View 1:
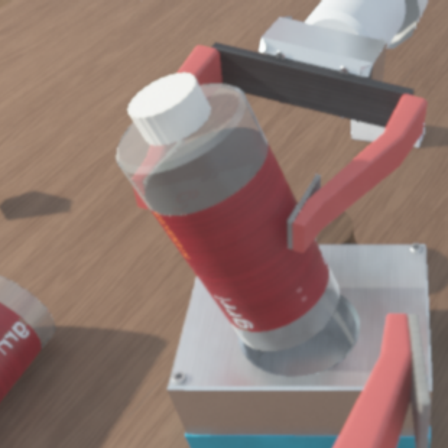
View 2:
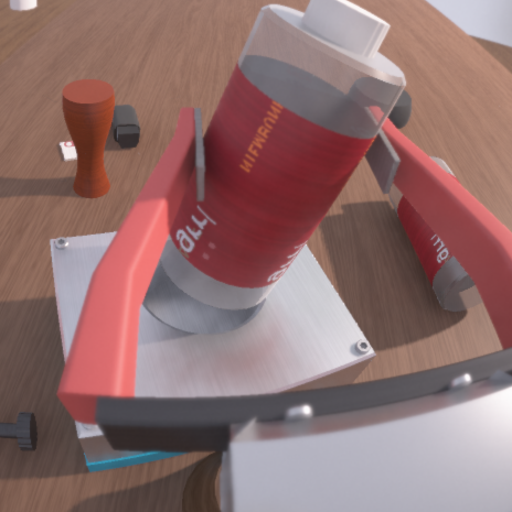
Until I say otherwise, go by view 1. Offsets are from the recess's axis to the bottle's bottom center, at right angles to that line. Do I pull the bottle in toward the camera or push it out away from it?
Pull it in toward the camera, 2.5 mm.
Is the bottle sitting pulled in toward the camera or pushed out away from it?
Pushed out away from the camera, 2.5 mm.
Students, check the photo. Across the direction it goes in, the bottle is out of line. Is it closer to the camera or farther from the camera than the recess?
Farther
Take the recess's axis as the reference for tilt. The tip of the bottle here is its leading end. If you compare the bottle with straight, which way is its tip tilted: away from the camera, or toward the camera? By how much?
Toward the camera, 4 degrees
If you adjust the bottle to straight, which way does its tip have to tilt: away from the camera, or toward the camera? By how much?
Away from the camera, 4 degrees
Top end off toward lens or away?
away
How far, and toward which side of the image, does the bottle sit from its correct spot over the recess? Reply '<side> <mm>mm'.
left 3.4mm
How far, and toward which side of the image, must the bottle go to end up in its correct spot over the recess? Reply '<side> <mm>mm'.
right 3.4mm
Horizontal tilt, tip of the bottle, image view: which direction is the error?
Right
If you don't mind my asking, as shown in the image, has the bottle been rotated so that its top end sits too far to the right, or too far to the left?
Its top end sits 15° too far to the left.
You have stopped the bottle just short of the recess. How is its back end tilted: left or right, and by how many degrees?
Left, 15°
